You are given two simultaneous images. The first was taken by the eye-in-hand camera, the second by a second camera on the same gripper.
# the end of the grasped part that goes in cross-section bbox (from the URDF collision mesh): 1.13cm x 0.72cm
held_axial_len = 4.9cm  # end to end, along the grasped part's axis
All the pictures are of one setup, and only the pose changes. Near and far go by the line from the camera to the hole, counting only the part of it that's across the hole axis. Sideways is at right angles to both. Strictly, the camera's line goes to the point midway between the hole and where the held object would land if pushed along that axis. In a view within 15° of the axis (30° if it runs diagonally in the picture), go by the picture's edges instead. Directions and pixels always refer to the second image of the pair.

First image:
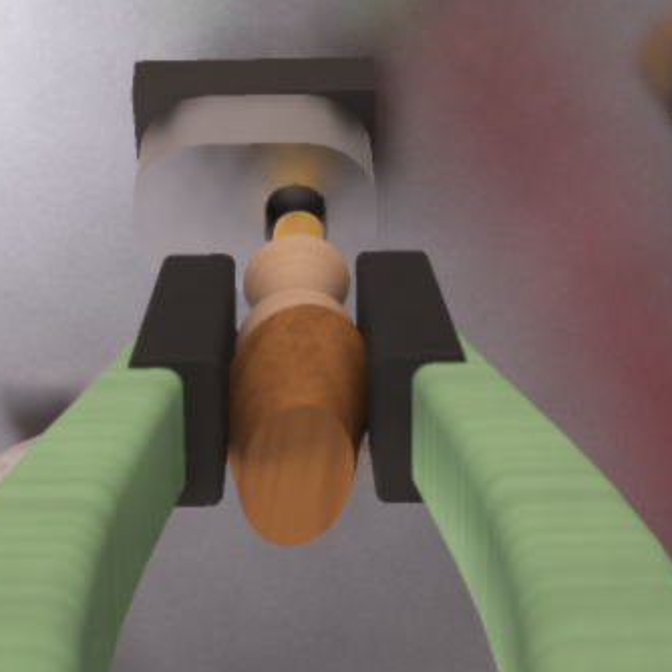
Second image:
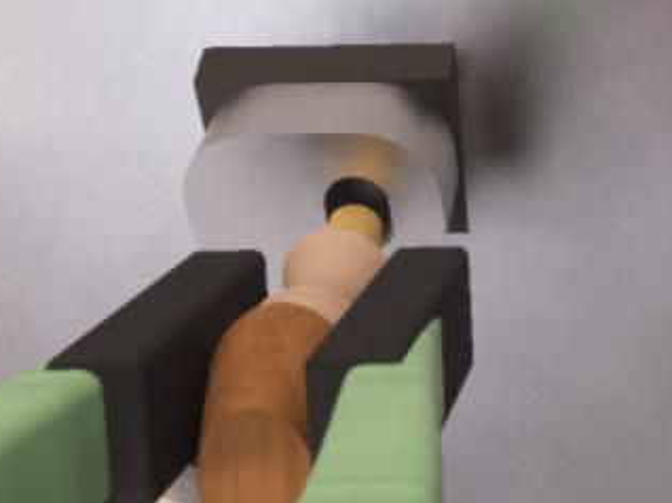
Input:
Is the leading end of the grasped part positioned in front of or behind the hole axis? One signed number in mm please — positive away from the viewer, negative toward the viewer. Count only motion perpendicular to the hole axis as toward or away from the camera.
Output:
1.5
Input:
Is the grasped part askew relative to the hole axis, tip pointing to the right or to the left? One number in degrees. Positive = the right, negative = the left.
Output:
2.2
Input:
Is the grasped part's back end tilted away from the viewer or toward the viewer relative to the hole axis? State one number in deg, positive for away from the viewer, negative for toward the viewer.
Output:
-3.7
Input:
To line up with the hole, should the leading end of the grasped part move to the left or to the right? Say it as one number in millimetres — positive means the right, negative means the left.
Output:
-0.6

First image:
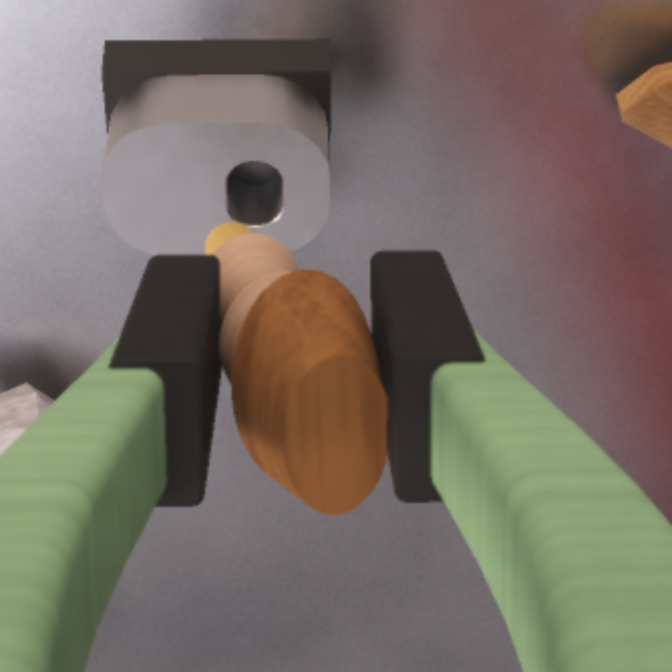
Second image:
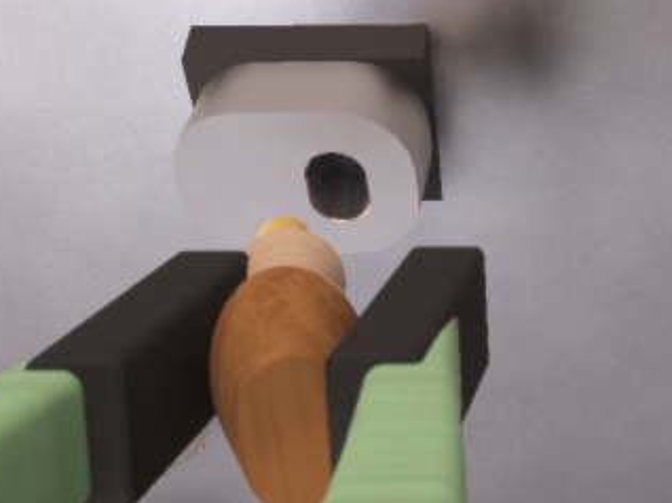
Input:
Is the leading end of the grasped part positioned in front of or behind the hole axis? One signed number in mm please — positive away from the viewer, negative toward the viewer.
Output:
-0.6
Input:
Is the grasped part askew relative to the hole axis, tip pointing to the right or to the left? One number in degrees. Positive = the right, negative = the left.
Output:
-9.7
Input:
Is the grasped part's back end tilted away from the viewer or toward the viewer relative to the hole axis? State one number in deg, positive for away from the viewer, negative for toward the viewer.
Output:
-20.0
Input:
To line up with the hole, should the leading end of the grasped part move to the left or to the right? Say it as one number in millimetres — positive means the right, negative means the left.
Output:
4.0

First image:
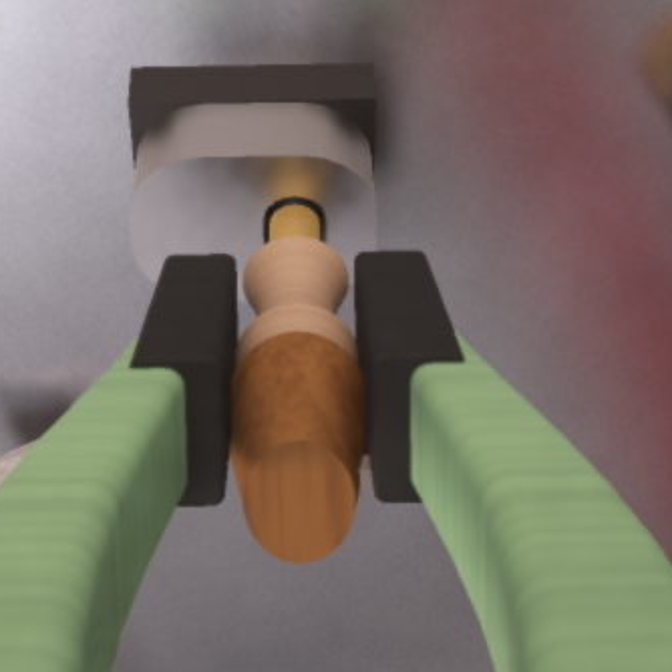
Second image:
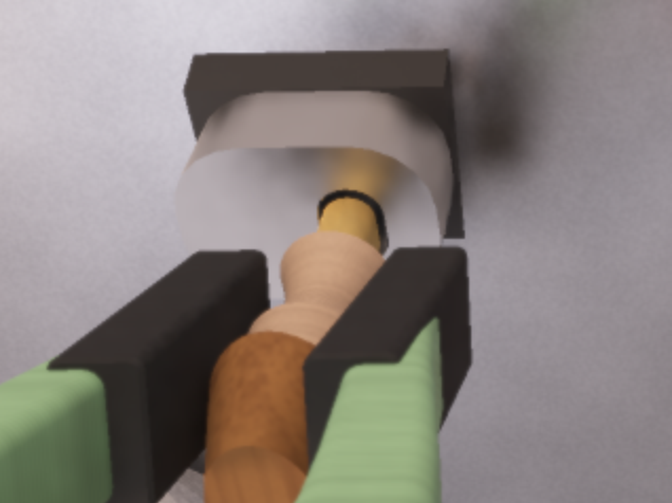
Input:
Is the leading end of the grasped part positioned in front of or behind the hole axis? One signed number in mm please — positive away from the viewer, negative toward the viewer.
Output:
0.0
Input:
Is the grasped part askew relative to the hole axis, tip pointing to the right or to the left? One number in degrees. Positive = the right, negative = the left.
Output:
0.0
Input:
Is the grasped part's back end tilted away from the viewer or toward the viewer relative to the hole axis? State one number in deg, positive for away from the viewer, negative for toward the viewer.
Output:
0.0
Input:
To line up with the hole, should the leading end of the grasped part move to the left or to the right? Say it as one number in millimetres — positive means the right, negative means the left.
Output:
0.0

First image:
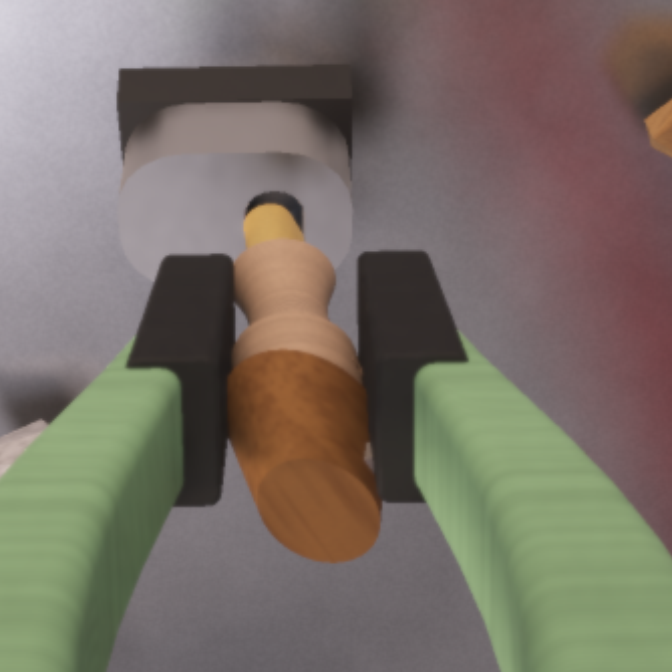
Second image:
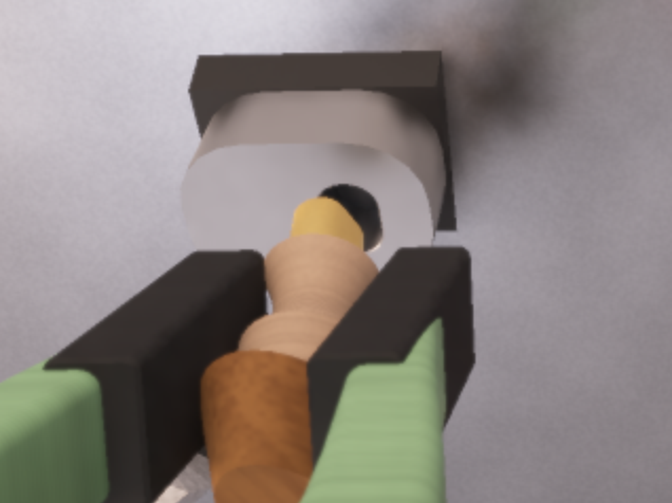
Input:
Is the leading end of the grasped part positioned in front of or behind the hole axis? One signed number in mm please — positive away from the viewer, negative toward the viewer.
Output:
-6.1
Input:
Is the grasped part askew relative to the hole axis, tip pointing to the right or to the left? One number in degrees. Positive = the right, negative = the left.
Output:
-6.9
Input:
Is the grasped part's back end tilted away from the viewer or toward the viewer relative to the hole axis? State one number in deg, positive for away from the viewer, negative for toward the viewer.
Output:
0.3
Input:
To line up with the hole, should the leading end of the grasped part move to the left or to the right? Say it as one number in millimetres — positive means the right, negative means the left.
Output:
2.5

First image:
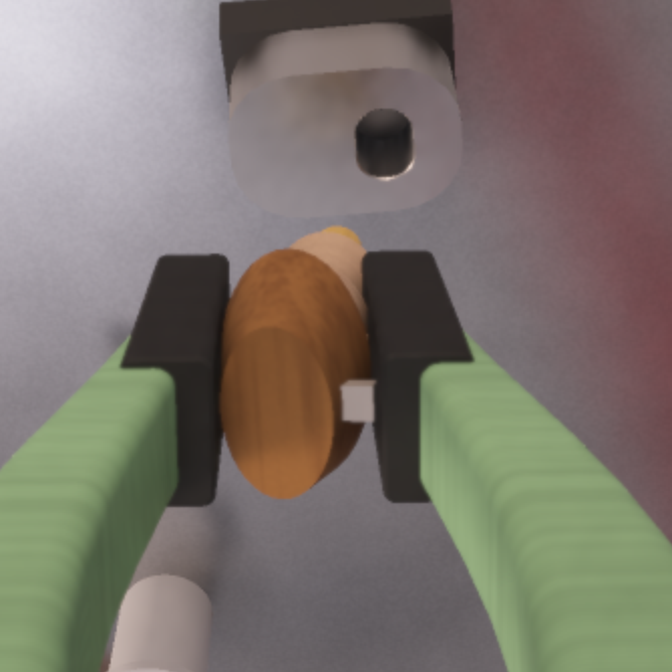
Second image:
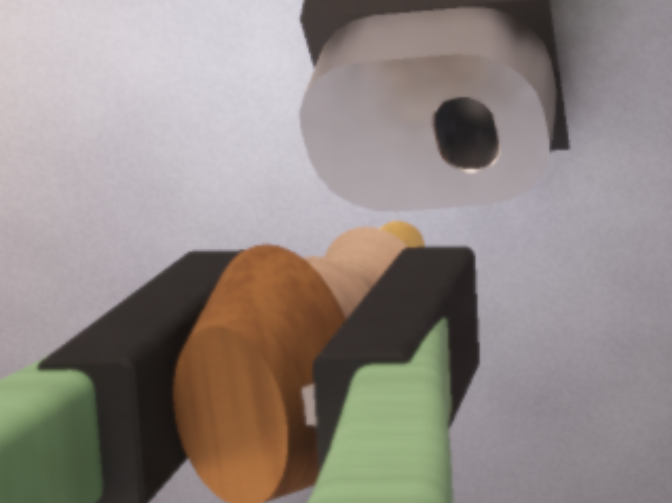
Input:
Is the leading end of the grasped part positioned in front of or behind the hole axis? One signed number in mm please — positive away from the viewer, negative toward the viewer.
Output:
10.9
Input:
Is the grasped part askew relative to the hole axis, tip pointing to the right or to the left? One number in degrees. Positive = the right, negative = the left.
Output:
15.6
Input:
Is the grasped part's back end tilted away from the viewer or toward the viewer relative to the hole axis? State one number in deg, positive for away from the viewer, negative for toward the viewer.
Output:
-15.2
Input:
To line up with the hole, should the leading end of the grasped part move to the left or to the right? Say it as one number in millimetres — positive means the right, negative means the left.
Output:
4.5
